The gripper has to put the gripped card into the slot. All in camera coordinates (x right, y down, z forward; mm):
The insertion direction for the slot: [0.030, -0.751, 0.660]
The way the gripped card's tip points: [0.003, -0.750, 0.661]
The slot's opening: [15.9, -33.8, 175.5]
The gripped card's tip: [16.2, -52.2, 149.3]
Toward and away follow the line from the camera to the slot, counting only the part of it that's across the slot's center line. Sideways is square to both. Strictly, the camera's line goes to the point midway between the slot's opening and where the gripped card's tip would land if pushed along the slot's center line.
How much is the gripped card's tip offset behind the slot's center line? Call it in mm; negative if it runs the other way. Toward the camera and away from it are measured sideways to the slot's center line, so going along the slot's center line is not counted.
-31.6
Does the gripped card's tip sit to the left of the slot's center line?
No
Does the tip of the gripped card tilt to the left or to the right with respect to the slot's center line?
Left
